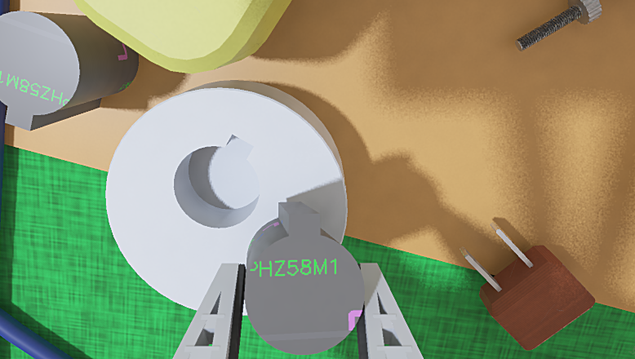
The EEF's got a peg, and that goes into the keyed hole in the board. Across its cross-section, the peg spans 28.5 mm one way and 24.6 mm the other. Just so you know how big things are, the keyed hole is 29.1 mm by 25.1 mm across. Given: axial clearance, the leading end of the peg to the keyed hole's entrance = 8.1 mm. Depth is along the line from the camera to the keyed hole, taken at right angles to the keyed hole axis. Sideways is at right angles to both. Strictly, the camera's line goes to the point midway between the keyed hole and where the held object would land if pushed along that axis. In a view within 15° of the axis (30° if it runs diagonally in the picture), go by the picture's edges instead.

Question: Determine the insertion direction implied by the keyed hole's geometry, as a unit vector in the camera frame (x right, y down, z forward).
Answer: [0.03, -0.27, 0.96]

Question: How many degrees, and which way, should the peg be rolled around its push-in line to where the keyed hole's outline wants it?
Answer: 30° clockwise.

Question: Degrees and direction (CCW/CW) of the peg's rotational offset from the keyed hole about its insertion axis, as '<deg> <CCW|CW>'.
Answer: 30 CCW

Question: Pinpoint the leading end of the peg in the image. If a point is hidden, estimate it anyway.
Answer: (290, 259)

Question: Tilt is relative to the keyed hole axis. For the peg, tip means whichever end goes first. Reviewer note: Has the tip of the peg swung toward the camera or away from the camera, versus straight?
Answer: The tip has swung 19° away from the camera.

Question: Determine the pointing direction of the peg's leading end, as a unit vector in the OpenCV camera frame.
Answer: [-0.12, 0.02, 0.99]

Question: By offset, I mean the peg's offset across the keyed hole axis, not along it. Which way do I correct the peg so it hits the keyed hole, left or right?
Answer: left

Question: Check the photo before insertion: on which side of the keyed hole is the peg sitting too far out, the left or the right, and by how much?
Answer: The right, 26.8 mm

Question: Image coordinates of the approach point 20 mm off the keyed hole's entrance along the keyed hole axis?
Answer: (198, 213)

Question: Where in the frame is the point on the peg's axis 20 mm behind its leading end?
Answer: (297, 274)

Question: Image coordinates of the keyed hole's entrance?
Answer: (216, 188)

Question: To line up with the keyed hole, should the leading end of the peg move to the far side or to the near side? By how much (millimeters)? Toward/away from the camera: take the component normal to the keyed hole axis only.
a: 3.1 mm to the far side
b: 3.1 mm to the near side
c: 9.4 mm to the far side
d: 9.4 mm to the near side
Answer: d

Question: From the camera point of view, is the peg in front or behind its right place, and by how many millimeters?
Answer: Behind, 9.4 mm

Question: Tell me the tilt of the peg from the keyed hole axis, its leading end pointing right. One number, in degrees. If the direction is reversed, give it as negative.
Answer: -2

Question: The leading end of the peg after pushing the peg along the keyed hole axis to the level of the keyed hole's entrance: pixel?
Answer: (292, 246)
